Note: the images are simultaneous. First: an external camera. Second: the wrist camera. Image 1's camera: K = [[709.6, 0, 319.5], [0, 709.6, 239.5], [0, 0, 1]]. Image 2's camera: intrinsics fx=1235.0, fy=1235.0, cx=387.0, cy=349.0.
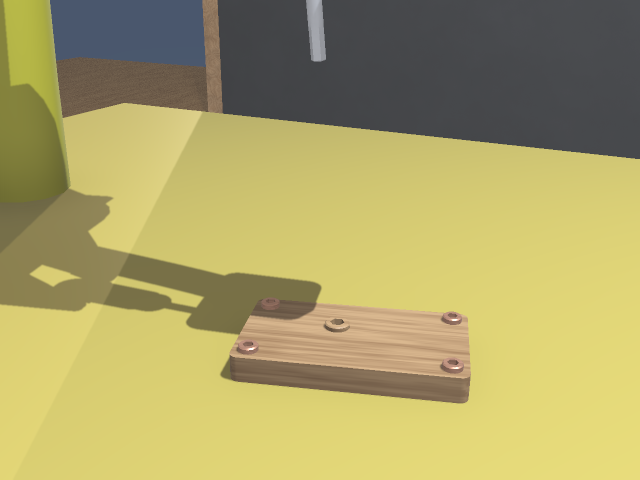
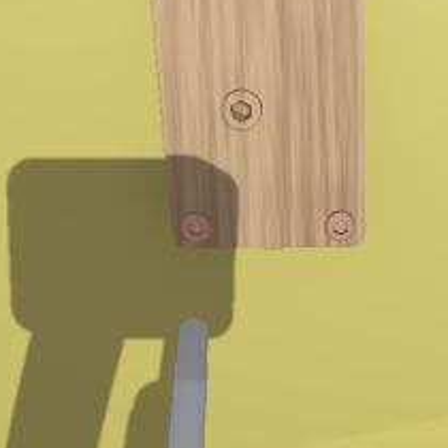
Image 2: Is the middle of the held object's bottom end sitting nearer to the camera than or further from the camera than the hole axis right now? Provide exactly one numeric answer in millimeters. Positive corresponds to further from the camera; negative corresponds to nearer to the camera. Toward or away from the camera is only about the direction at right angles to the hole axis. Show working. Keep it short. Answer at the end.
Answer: Image 2: tip at (194, 329), hole at (241, 111)
Image 1: tip at (318, 60), hole at (337, 321)
Let g be the gap along the axis, d the offset away from image 2's camera, and s the offset to the right in image 2
s ≈ 1.5 mm
In image 2 it looks 32.8 mm out along the axis: 0.3 g + 0.95 d - 0.01 s = 32.8
In image 1 it looks 78.2 mm out along the axis: 0.88 g + 0.2 d - 0.43 s = 78.2
Solving: g = 88.1 mm, d = 6.7 mm
Final answer: 6.7

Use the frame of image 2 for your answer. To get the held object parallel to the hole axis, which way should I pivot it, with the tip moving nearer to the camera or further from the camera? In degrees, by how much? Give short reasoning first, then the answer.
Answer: If it were straight, the held object would be seen about 28° from end-on
It's seen about 31° from end-on
Its rear end leans 31 - 28 = 3° further from the camera, so its tip points nearer to the camera
Final answer: Further, 3°

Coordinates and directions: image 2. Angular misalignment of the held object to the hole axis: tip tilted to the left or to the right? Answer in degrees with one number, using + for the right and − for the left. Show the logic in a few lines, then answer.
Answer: Tip at (194, 329)
20 mm back along its center line: (189, 404)
If it were straight, that would be at (177, 396)
The difference has a component of 13.4 px to the right
At about 7.47 px/mm, that's 13.4 / 7.47 = 1.8 mm
Its rear end leans asin(1.8 / 20) = 5° that way, so its tip points to the left
Final answer: -5
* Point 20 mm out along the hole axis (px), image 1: (338, 268)
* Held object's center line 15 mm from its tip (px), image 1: (314, 8)
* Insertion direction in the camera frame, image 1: [0.00, 0.93, 0.37]
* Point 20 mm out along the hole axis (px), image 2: (233, 141)
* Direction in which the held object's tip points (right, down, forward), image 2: [-0.10, -0.52, 0.85]
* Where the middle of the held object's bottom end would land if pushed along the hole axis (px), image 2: (240, 143)
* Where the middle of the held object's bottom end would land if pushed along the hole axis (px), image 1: (317, 319)

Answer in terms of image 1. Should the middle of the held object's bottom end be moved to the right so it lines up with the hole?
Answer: Yes

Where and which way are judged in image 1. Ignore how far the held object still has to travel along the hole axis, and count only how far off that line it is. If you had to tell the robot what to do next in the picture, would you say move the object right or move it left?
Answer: I'd say move it right.
